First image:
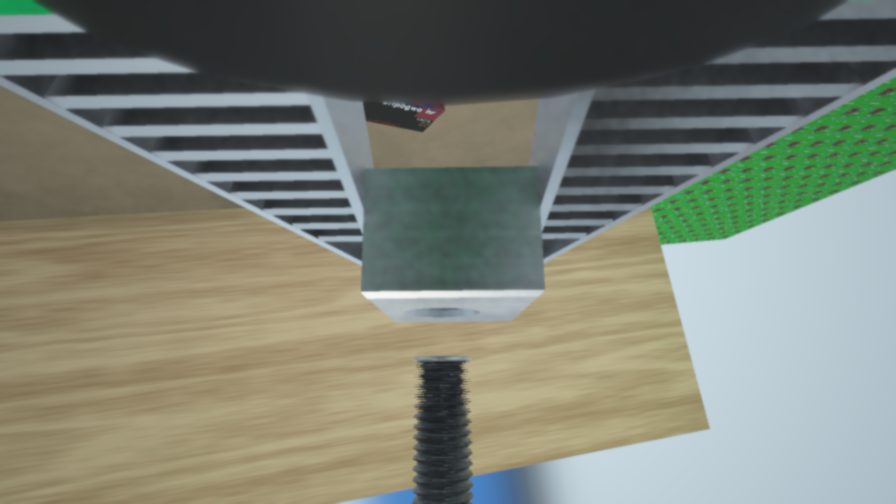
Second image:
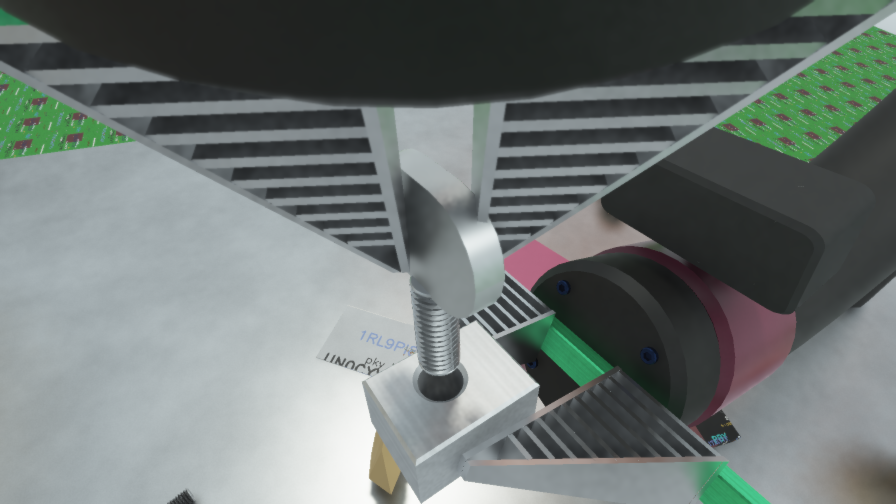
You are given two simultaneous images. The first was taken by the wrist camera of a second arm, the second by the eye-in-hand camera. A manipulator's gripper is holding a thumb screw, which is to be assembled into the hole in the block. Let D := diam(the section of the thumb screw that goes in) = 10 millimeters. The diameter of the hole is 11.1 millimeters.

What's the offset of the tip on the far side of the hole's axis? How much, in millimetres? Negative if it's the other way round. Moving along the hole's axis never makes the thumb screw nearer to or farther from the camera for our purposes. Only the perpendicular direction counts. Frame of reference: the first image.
+0.1
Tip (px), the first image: (442, 356)
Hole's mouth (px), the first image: (441, 312)
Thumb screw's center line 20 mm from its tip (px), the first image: (442, 484)
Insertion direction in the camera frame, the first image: [-0.01, -0.97, 0.24]
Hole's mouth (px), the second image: (440, 378)
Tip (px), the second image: (439, 359)
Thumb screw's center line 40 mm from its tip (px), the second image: (429, 217)
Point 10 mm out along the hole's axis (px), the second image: (438, 351)
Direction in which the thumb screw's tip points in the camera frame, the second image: [0.03, 0.77, 0.64]
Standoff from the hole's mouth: 7.5 mm
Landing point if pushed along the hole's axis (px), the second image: (440, 378)
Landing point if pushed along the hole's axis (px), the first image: (441, 313)
